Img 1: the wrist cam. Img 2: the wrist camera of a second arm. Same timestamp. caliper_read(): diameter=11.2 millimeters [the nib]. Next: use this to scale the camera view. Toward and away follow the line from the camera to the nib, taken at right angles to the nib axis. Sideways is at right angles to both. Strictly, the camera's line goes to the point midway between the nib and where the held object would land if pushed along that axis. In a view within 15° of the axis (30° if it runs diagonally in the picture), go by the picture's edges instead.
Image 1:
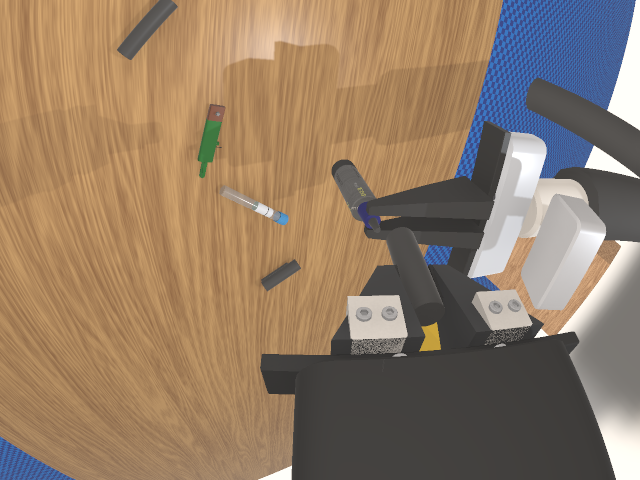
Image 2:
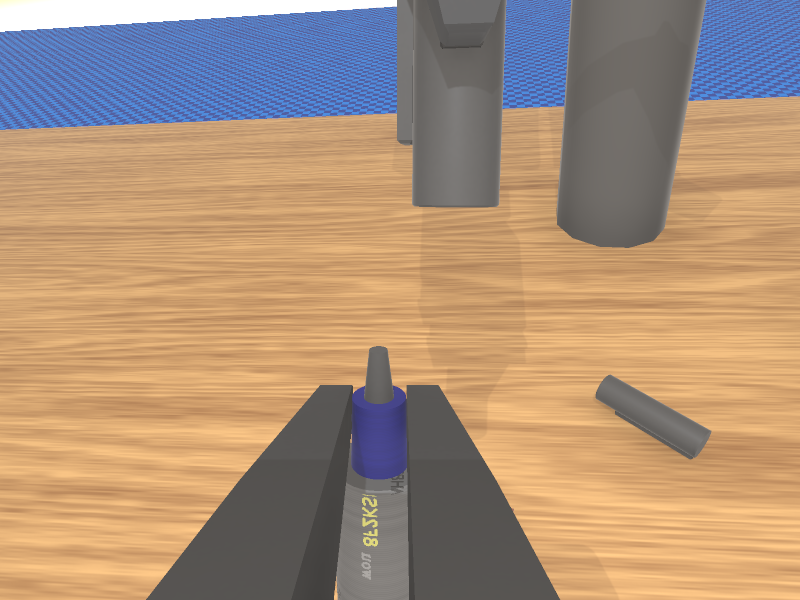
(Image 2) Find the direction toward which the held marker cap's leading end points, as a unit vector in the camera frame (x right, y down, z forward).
[0.00, 0.98, 0.19]
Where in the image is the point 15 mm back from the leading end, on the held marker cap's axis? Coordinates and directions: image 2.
[457, 109]
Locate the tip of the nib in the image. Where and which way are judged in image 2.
[378, 349]
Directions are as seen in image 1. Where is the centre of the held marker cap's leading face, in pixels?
[400, 238]
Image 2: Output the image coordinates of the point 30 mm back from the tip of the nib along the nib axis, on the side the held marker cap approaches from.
[376, 181]
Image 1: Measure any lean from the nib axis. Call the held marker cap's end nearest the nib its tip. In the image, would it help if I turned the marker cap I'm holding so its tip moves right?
No
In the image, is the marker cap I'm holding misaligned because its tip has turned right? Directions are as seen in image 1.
Yes
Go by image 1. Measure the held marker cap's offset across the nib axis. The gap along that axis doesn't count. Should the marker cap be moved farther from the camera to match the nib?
Yes
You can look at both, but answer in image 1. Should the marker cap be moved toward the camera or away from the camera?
away from the camera
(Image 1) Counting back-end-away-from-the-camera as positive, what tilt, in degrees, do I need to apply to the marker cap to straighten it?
5 degrees
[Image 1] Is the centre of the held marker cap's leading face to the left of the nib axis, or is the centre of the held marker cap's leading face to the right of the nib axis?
Right
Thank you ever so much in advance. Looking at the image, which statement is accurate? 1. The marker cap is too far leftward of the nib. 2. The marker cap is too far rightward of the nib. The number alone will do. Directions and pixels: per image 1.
2
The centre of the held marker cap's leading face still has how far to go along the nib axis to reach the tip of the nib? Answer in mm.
26.1 mm
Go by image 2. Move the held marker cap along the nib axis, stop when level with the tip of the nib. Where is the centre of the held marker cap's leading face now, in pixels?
[450, 352]
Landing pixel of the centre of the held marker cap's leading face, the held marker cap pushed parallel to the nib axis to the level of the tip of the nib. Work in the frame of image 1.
[382, 211]
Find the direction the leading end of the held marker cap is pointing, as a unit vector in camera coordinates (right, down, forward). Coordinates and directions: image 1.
[-0.03, -0.59, 0.81]
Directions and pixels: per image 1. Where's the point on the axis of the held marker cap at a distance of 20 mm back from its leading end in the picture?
[409, 265]
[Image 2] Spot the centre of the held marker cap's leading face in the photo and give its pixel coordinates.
[455, 206]
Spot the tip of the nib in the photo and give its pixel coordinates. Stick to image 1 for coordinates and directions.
[377, 230]
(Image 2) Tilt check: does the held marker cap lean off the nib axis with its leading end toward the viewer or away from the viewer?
Toward
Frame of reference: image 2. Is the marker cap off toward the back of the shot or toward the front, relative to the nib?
Toward the front
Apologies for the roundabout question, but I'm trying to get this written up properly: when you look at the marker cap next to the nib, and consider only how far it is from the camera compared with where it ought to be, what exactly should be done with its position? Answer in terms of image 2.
Move it farther from the camera
